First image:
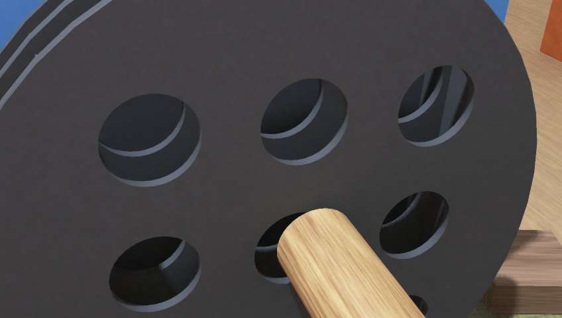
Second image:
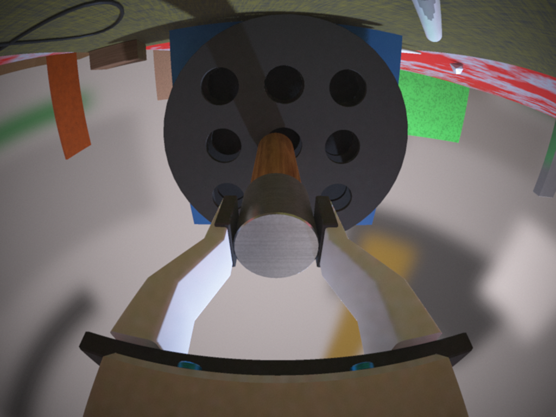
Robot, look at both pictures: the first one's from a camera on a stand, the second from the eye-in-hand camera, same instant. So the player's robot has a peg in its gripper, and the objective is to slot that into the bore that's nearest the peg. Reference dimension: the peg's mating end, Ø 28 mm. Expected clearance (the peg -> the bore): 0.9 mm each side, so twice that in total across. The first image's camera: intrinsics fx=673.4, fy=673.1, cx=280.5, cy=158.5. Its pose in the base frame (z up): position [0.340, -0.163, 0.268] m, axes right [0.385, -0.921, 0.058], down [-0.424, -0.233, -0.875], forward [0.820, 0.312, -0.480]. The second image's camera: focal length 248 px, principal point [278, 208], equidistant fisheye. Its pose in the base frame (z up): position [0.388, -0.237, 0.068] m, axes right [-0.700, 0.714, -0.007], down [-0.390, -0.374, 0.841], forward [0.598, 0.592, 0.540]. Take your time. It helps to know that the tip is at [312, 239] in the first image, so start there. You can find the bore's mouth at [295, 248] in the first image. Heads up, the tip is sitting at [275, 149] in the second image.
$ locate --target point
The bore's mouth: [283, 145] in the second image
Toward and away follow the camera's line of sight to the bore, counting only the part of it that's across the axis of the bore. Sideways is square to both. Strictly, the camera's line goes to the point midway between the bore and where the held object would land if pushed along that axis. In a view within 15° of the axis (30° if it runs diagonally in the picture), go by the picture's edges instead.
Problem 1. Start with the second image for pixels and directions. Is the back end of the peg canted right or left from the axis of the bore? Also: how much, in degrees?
0.5° right

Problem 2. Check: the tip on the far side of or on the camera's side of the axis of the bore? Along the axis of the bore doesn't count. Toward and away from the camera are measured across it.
far side

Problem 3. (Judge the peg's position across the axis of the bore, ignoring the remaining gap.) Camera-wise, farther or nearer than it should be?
Farther

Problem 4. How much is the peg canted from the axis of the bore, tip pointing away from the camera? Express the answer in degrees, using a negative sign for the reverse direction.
1.2
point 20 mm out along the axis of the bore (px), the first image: [319, 284]
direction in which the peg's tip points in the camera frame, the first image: [-0.36, -0.49, 0.80]
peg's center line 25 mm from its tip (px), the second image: [275, 160]
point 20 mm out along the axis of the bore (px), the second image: [284, 154]
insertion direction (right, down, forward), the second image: [0.00, -0.54, 0.84]
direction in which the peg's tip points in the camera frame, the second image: [-0.01, -0.52, 0.85]
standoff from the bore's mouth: 0 mm
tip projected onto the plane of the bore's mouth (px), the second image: [275, 149]
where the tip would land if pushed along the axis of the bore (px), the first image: [312, 238]

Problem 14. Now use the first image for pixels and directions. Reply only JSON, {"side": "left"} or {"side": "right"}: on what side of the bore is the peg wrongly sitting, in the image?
{"side": "right"}

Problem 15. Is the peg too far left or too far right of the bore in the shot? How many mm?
Right, 7 mm
